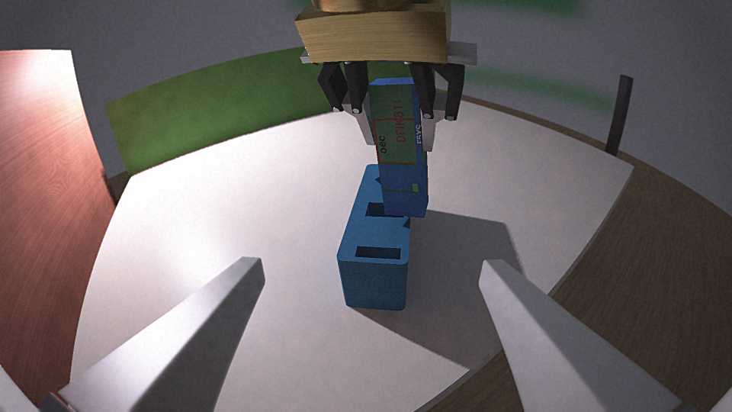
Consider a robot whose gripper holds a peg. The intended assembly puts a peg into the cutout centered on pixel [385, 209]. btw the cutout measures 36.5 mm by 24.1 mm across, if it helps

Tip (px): (407, 208)
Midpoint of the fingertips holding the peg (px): (400, 139)
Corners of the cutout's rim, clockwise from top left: (368, 202), (404, 203), (403, 217), (365, 216)
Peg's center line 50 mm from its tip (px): (403, 159)
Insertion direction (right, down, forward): [0.06, 0.83, 0.56]
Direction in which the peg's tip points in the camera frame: [0.14, 0.79, 0.59]
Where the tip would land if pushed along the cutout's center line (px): (406, 216)
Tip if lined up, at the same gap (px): (385, 201)
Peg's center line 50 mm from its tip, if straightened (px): (407, 158)
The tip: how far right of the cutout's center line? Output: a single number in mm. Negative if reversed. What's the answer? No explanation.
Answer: 20.7
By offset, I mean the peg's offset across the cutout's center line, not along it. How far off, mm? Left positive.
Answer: -20.7 mm
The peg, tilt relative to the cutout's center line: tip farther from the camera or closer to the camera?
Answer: Farther
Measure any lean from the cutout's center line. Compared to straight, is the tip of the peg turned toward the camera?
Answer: No
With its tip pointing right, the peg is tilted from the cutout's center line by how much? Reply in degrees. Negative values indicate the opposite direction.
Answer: 5
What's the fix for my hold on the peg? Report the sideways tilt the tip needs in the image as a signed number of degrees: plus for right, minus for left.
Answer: -5°
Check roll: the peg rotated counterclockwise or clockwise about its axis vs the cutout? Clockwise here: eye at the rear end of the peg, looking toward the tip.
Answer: Clockwise
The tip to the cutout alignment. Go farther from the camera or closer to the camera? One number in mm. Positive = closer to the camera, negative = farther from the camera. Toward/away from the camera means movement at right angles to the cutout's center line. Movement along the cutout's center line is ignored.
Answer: -11.9
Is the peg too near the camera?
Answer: Yes
